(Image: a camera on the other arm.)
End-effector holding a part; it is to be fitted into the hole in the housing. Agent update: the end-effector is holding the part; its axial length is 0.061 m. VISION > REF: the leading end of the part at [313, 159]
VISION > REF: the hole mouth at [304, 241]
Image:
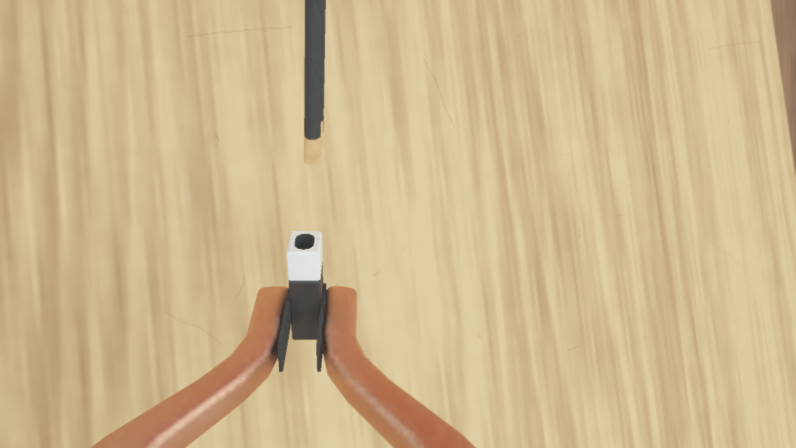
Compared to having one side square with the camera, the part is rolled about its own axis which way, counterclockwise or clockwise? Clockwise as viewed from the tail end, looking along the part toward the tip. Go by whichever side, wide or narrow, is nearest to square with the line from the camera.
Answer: Clockwise
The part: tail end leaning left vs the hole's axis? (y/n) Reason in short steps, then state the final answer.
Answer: Tip at [313, 159]
30 mm back along its center line: [315, 7]
If it were straight, that would be at [308, 6]
The difference has a component of 7.3 px right
At about 5.63 px/mm, that's 7.3 / 5.63 = 1.3 mm
Its tail end leans asin(1.3 / 30) = 2° that way, so its tip points left
Final answer: No
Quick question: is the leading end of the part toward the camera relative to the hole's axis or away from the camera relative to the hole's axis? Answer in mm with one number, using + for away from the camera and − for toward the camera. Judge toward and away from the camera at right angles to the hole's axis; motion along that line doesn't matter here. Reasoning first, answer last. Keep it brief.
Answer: Tip at [313, 159], hole at [304, 241]
Gap along the axis ≈ 17.7 mm
Pushed straight in, it lands at [316, 233]
Its miss has a component of 7.0 px away from the camera
Scale that way ≈ 2.49 px/mm
Offset = 7.0 / 2.49 = 2.8 mm
Final answer: 2.8
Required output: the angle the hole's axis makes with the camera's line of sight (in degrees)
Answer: 58
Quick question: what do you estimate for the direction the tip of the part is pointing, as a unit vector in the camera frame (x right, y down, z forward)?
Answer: [-0.07, 0.86, 0.50]
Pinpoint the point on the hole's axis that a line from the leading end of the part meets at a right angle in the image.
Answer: [301, 165]
